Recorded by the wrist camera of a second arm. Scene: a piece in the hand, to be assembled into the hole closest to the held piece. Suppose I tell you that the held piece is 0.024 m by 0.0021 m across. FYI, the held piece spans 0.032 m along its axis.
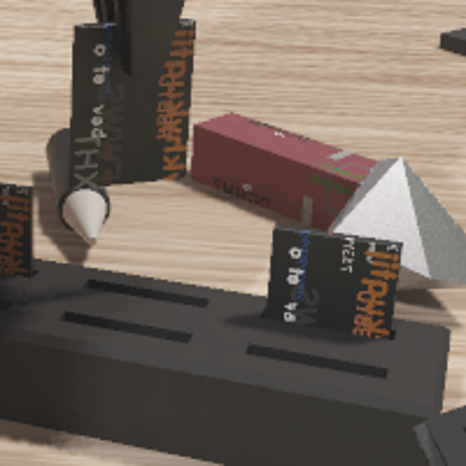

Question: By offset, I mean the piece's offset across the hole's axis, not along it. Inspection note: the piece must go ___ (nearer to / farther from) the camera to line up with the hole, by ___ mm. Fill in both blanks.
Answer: Nearer to, 1.7 mm
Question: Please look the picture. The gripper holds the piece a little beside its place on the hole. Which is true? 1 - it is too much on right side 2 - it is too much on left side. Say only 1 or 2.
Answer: 2
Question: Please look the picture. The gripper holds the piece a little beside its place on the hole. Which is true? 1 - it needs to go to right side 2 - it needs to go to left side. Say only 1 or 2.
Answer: 1
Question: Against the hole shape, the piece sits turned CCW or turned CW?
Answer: CCW
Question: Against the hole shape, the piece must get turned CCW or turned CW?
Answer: CW
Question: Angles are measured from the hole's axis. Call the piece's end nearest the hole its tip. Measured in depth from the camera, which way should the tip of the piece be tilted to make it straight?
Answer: Away from the camera
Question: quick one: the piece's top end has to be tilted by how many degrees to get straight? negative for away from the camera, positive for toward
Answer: +2°
